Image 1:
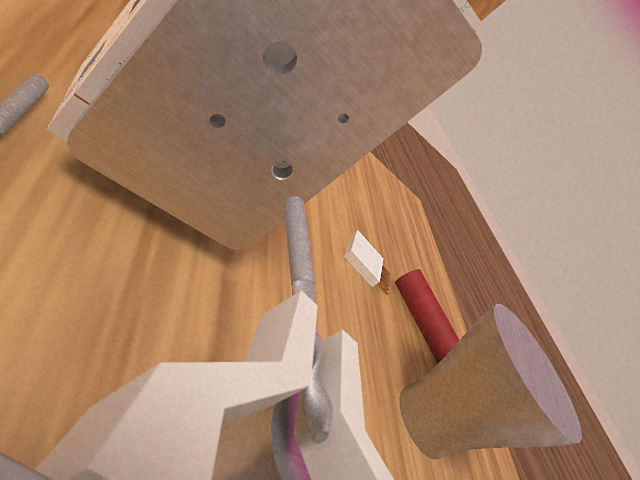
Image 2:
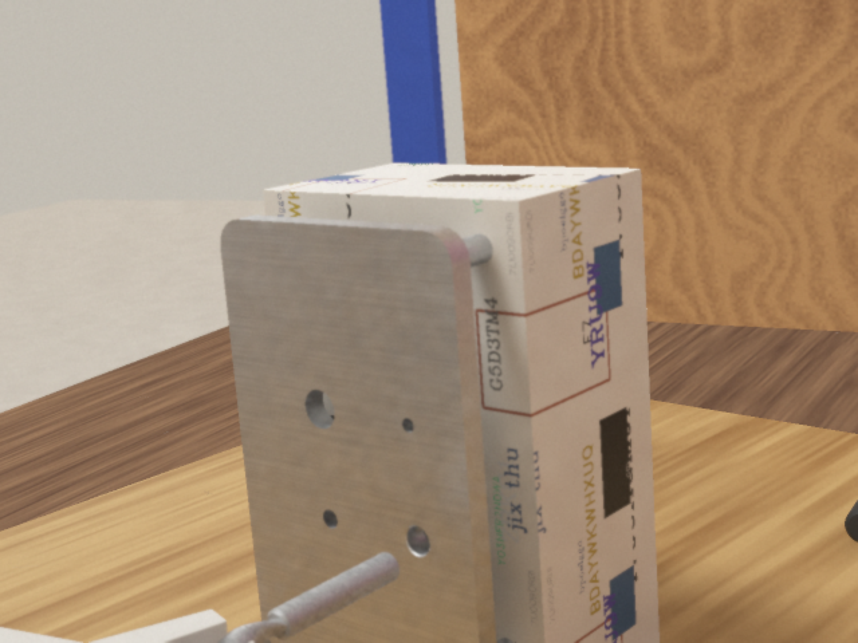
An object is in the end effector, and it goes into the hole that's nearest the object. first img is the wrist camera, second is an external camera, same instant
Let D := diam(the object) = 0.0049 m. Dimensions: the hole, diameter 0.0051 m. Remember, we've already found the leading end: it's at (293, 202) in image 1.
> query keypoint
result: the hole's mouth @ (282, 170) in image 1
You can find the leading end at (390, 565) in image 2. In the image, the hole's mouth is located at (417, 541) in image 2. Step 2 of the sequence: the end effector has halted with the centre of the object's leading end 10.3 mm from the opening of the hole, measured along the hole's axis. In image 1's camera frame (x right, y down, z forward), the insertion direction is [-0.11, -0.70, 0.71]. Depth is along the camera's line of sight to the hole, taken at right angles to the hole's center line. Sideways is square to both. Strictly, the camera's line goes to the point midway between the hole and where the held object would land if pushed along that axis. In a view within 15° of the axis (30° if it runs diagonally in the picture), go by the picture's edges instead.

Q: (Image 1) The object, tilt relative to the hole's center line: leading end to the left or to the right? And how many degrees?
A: 0.7 degrees left
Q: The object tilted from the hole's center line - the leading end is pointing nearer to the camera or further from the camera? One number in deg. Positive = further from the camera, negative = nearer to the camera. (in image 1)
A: -0.3
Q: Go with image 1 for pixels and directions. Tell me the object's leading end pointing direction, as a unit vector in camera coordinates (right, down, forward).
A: [-0.12, -0.70, 0.70]
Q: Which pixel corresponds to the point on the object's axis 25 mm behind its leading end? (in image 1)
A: (302, 281)
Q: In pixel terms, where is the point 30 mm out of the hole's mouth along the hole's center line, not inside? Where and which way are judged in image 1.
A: (289, 256)
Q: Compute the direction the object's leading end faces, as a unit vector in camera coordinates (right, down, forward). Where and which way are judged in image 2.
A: [0.63, -0.21, 0.75]
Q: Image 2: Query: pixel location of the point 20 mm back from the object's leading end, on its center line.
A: (303, 611)
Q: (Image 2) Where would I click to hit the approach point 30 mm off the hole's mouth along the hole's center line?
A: (290, 607)
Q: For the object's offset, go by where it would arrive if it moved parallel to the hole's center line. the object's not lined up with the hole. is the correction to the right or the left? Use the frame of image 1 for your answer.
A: to the left
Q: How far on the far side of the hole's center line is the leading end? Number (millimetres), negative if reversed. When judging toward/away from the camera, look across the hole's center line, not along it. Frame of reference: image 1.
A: +2.1
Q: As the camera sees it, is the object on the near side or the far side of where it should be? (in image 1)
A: the far side
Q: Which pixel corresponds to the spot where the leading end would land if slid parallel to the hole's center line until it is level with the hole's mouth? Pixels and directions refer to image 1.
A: (291, 176)
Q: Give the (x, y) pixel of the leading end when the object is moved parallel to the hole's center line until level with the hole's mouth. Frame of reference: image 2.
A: (430, 544)
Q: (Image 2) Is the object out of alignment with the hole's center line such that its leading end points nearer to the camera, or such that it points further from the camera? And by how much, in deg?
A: 0.8 degrees further
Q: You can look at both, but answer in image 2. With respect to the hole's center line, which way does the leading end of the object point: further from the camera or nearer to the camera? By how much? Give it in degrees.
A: 0.8 degrees further
